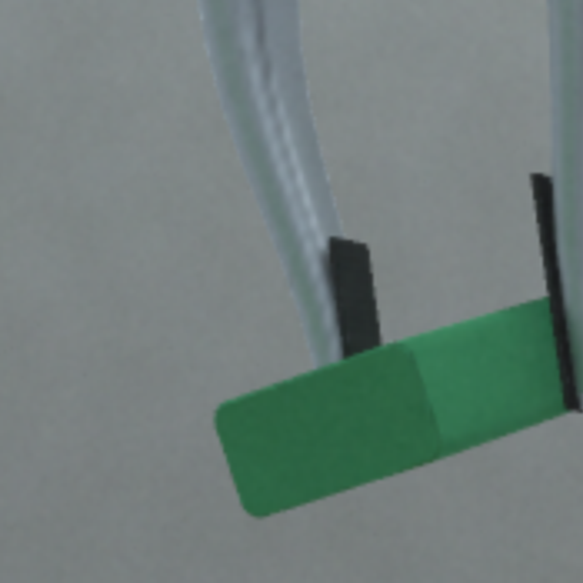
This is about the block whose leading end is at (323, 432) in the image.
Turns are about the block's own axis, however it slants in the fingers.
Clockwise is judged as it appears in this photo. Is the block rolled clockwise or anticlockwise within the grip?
Anticlockwise
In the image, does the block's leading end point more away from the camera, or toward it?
Toward
